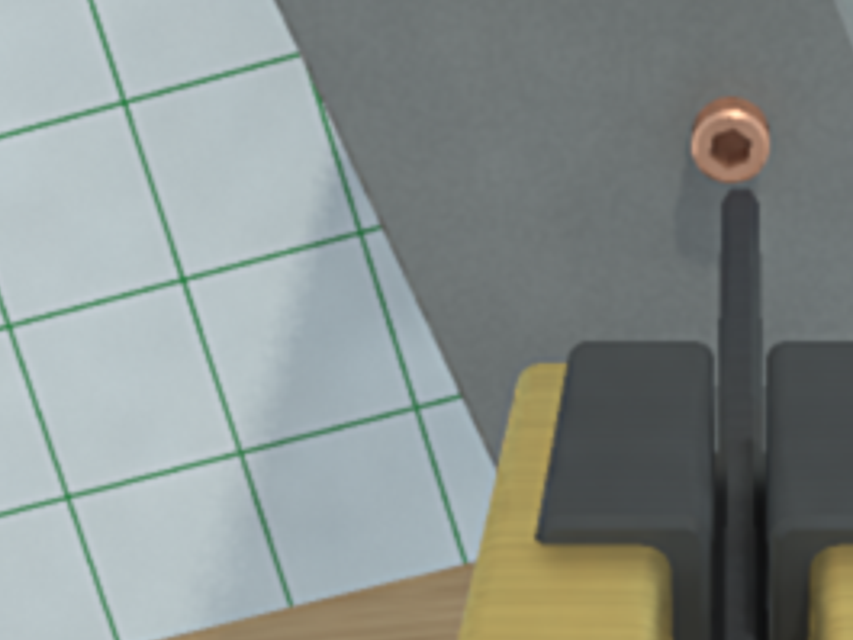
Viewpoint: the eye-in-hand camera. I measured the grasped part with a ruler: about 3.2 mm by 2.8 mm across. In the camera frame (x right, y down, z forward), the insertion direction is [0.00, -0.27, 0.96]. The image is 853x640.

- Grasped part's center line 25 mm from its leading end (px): x=740, y=332
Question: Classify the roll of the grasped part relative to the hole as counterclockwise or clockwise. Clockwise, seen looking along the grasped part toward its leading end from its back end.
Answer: Clockwise
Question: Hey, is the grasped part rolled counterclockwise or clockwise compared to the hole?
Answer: Clockwise
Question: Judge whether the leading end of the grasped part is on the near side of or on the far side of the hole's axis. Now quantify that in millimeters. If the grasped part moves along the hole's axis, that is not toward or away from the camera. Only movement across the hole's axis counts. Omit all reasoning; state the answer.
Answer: 3 mm to the far side
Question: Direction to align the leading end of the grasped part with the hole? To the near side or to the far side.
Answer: Near side
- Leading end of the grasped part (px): x=740, y=201
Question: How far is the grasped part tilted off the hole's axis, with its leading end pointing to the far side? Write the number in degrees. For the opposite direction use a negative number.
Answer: 0
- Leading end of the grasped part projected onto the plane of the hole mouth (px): x=740, y=177
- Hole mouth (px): x=730, y=148
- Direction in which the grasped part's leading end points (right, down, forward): [0.00, -0.27, 0.96]
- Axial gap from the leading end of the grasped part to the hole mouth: 5 mm
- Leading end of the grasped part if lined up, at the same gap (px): x=730, y=171
